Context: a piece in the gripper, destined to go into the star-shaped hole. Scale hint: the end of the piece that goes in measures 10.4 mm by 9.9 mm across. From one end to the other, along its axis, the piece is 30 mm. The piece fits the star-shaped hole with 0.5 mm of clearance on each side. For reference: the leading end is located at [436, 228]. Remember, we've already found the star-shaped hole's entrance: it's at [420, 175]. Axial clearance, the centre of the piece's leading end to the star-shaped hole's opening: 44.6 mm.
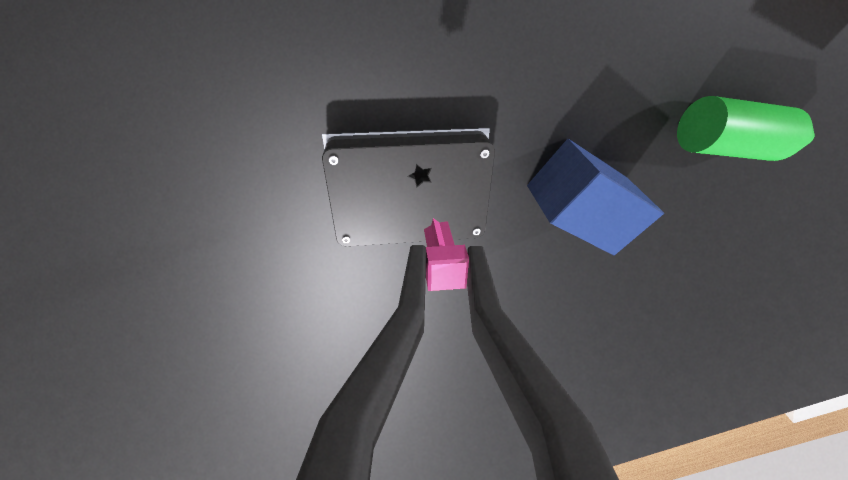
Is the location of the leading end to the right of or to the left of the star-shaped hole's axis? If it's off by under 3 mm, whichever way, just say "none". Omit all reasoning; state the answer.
none
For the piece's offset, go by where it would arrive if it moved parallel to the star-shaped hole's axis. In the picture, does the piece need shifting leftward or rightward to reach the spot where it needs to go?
It needs shifting leftward.
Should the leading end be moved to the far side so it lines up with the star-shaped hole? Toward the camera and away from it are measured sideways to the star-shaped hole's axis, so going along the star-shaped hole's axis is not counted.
No
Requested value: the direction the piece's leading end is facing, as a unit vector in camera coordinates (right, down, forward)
[-0.10, -0.59, 0.80]
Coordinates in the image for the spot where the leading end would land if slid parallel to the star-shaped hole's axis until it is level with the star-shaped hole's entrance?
[425, 179]
